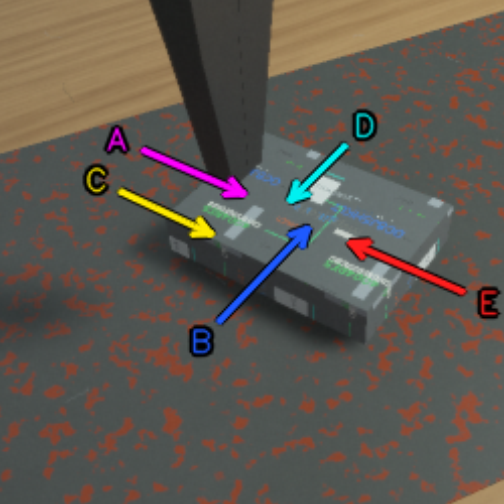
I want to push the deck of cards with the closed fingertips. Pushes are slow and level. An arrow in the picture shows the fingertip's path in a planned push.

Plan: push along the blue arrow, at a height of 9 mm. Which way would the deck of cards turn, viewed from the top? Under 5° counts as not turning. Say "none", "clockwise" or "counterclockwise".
none
